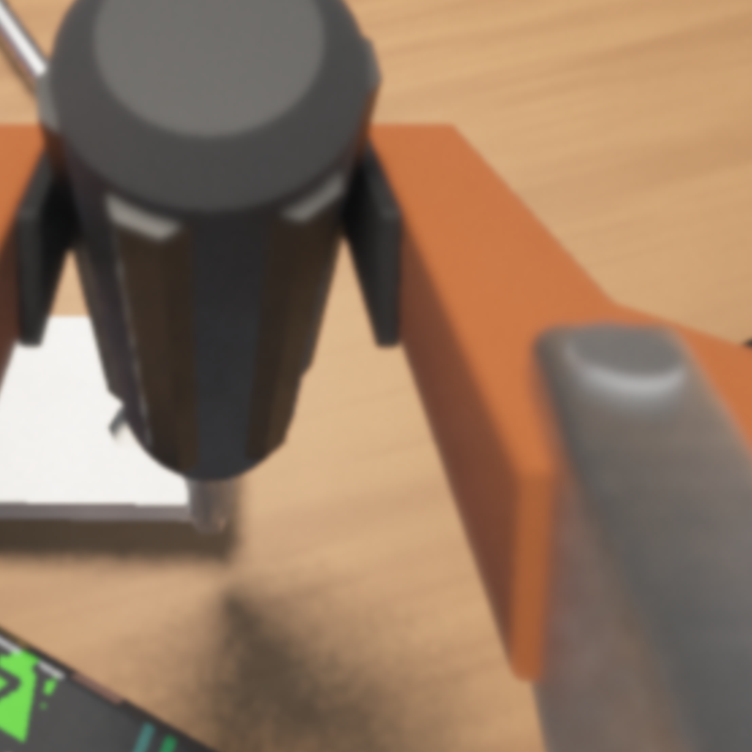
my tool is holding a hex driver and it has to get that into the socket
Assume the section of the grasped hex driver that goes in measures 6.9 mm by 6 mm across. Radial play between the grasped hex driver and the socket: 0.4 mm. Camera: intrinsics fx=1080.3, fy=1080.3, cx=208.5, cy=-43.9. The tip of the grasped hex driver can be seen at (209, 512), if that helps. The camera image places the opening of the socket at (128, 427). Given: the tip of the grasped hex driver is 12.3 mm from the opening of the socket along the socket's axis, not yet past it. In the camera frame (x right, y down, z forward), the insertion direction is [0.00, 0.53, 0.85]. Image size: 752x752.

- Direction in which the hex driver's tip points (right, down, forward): [0.00, 0.61, 0.79]
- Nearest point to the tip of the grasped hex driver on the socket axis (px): (124, 415)
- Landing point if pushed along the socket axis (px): (209, 518)
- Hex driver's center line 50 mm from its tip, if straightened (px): (208, 474)

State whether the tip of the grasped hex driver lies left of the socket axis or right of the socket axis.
Right

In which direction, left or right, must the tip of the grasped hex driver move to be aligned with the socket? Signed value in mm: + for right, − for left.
-14

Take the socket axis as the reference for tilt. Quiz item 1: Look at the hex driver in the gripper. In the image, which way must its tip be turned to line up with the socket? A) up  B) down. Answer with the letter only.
A

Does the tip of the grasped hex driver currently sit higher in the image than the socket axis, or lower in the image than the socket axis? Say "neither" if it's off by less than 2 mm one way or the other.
Lower

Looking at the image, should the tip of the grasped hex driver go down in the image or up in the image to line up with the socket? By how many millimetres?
Up, 14 mm
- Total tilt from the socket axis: 6 degrees
